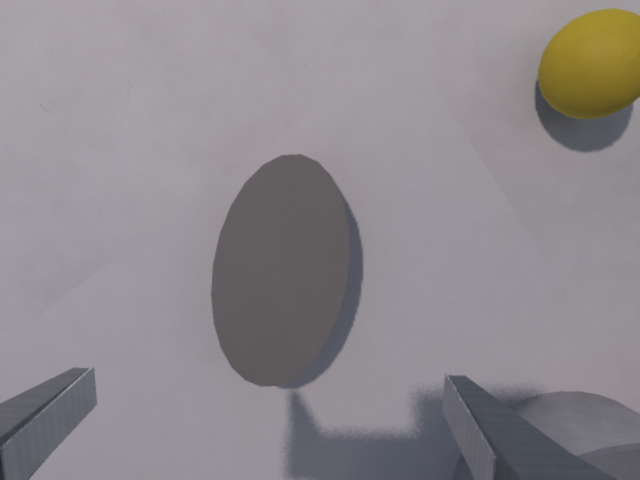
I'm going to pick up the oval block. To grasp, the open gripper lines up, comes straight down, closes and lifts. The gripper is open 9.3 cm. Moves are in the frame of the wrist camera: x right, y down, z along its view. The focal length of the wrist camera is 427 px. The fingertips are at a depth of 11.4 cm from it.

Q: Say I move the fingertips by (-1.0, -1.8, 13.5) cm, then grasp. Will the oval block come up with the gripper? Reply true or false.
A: true

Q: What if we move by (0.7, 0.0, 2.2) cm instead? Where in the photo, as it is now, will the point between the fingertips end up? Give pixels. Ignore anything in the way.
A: (298, 365)

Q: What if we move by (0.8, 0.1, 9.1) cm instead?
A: (308, 324)

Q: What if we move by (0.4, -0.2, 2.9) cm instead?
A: (290, 352)
